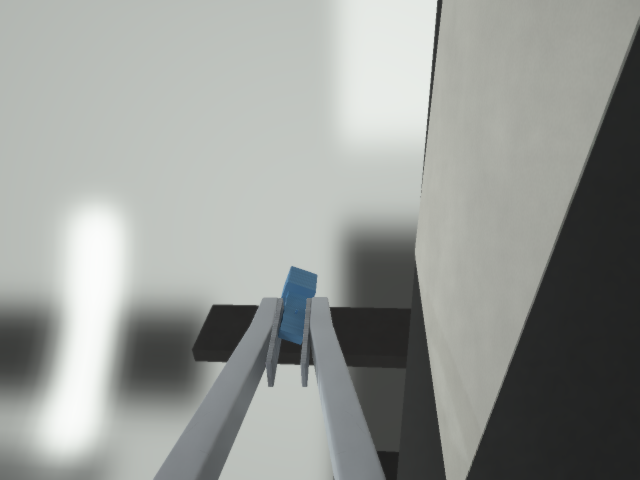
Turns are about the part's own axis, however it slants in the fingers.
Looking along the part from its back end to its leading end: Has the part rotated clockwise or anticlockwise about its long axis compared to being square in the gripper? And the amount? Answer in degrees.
Clockwise, 21 deg

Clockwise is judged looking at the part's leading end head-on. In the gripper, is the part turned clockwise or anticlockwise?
Anticlockwise

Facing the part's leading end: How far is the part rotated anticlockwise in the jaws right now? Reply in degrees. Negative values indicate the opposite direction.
21

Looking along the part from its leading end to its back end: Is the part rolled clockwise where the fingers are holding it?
No
